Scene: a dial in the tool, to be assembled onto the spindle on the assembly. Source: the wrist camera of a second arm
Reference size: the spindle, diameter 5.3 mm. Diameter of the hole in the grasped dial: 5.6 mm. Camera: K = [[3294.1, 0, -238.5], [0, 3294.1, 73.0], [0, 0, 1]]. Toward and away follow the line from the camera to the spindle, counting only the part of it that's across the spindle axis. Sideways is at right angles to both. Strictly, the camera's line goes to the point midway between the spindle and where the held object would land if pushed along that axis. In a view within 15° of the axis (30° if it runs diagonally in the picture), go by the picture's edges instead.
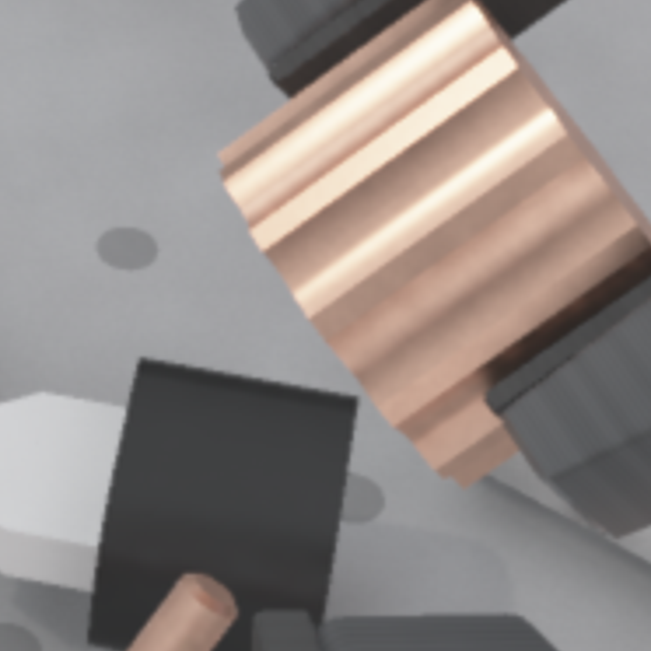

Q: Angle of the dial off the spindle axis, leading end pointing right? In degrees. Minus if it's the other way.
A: -18
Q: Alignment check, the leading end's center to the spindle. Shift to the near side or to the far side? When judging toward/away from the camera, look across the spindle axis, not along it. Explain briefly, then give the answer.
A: Leading end at (341, 319), spindle at (214, 589)
Gap along the axis ≈ 26.1 mm
Pushed straight on, it lands at (151, 576)
Its miss has a component of 27.6 px to the near side
Scale that way ≈ 4.17 px/mm
Offset = 27.6 / 4.17 = 6.6 mm
=> Far side
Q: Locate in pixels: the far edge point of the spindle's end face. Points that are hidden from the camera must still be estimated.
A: (218, 583)
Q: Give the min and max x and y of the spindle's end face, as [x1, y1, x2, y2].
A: [195, 573, 233, 605]
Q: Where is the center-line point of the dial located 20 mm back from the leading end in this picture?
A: (555, 166)
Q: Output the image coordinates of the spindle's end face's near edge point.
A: (210, 595)
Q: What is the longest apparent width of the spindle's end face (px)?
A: 47 px
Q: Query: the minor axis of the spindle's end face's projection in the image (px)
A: 15 px
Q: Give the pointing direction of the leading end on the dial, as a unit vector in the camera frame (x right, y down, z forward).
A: [-0.77, 0.60, 0.21]
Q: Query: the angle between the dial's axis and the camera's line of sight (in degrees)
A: 83°
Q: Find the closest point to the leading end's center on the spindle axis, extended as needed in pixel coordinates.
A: (402, 338)
